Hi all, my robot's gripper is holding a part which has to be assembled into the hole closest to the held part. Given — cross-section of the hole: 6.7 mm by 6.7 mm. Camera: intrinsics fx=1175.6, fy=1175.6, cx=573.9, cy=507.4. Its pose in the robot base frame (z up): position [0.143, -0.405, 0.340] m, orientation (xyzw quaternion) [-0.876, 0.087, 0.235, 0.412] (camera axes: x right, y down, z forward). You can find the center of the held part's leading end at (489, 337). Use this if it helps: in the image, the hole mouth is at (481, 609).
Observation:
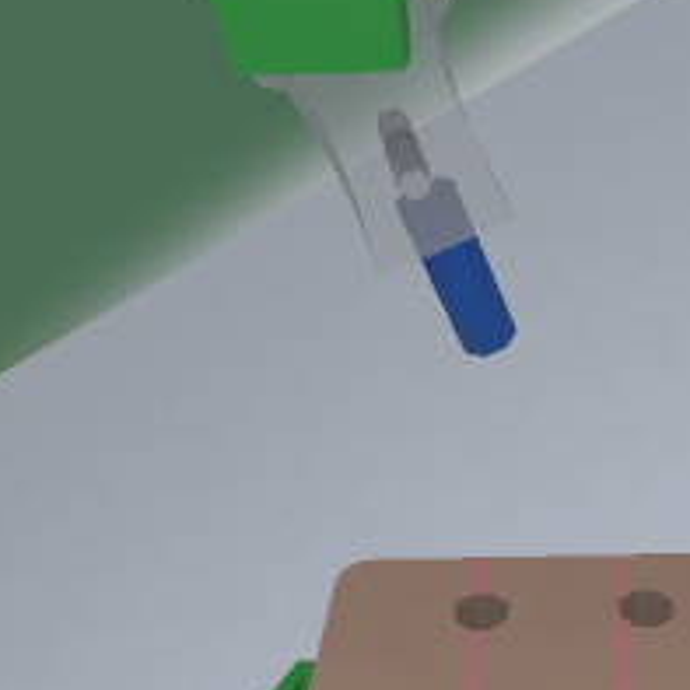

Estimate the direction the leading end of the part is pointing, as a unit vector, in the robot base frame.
[-0.22, 0.16, -0.96]

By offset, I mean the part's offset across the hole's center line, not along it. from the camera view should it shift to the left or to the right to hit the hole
to the left

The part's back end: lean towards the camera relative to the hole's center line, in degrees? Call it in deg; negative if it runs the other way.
+11

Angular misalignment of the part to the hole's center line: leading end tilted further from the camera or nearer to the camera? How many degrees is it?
Further, 11°

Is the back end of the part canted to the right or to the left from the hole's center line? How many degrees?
Left, 16°

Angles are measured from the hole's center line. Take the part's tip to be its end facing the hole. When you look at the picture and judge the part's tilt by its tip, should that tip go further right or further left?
The tip should go further left.

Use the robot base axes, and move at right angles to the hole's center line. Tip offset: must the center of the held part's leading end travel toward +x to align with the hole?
No

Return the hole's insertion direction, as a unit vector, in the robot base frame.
[-0.46, -0.06, -0.88]

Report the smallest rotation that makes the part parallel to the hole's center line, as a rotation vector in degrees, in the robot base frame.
[-12, 15, 5]

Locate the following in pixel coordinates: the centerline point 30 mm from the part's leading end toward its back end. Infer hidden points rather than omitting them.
(374, 81)

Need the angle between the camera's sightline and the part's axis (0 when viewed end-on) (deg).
53°

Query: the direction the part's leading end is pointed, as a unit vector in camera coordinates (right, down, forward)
[0.28, 0.63, 0.73]

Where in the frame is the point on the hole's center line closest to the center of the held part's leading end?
(457, 337)

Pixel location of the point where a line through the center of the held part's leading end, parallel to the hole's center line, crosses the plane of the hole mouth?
(508, 609)

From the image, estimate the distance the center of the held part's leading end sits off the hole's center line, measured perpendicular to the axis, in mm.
3.3 mm
